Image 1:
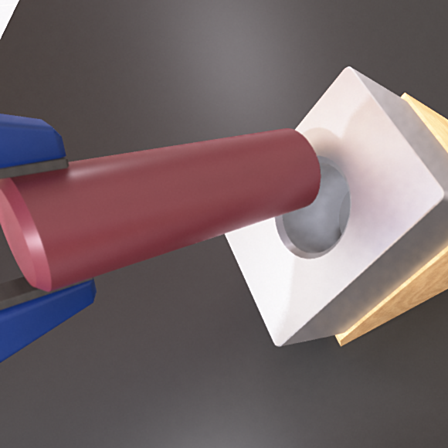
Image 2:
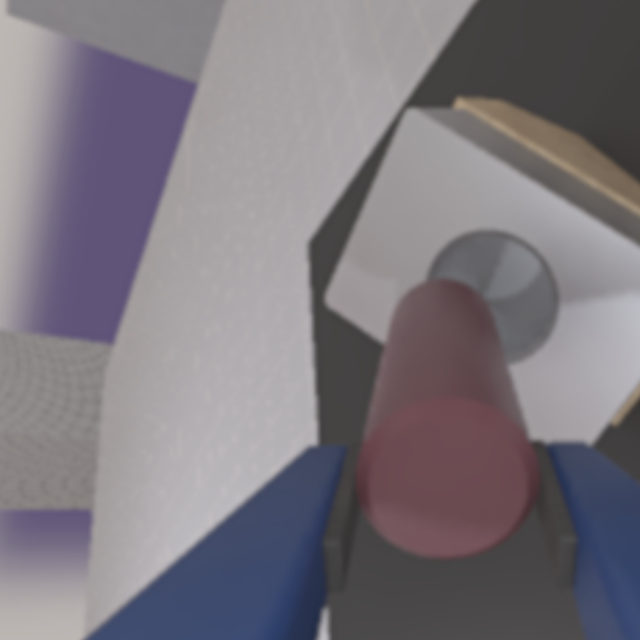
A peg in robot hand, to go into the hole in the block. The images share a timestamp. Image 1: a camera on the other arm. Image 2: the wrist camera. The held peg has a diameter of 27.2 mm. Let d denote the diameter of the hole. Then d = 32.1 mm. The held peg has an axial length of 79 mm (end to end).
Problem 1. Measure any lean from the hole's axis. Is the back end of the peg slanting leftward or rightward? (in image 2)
It slants rightward.
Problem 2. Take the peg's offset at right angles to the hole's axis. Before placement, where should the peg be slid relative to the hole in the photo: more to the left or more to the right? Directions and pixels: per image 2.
It should be slid more to the right.
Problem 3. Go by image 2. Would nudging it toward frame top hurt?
No
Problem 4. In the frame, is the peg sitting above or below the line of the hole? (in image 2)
Below
